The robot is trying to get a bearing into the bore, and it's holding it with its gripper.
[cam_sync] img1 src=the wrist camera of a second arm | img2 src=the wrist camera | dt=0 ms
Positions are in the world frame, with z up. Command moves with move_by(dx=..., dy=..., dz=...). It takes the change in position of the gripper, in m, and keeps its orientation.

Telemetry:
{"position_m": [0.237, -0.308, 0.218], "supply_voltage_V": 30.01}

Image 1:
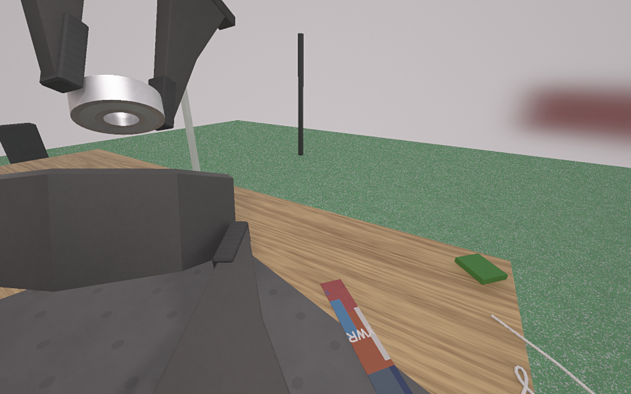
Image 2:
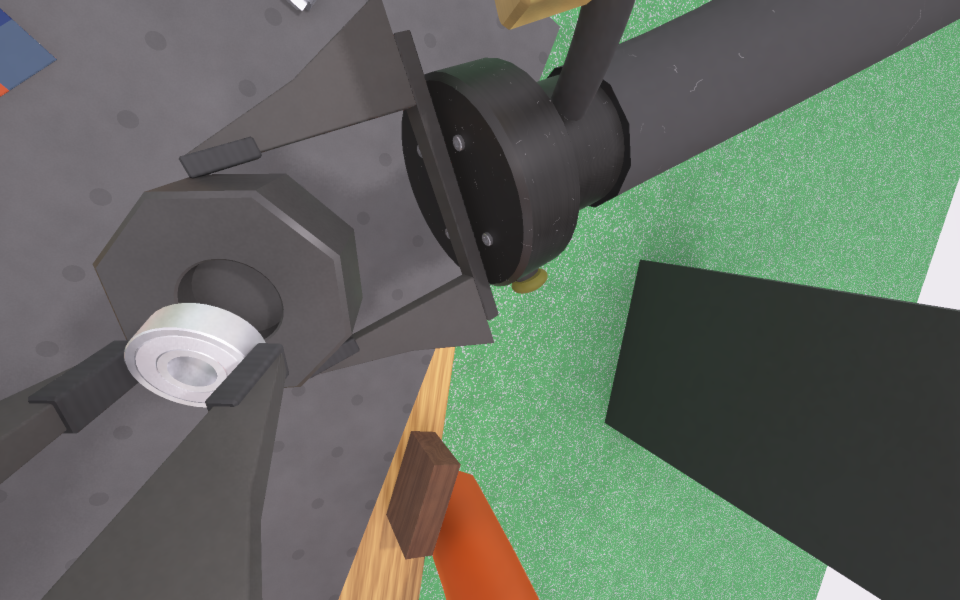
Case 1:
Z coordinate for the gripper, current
0.218
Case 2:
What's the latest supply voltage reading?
30.01 V
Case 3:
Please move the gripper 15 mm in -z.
move_by(dx=0.000, dy=0.000, dz=-0.015)
